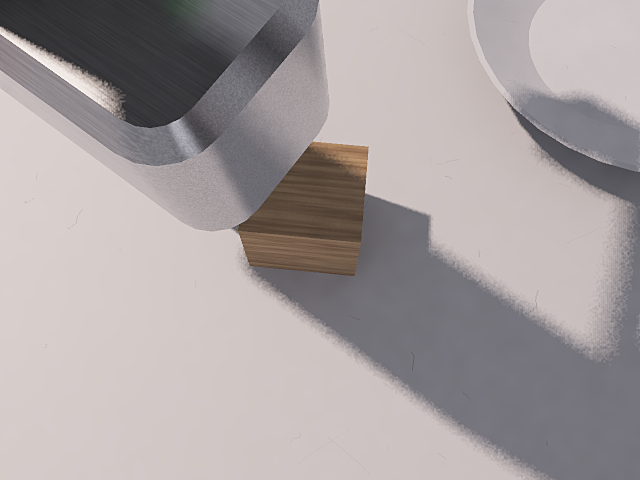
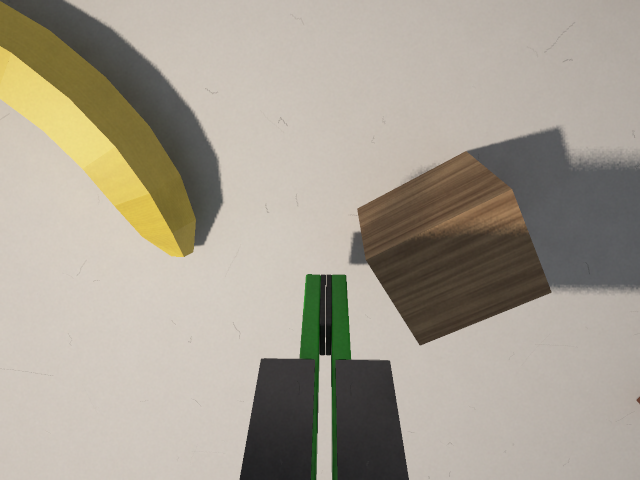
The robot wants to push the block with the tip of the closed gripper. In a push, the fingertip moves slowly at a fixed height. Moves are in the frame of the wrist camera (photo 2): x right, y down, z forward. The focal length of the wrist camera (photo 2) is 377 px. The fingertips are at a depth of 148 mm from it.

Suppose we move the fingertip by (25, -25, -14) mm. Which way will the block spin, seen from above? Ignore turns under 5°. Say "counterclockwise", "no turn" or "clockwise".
clockwise
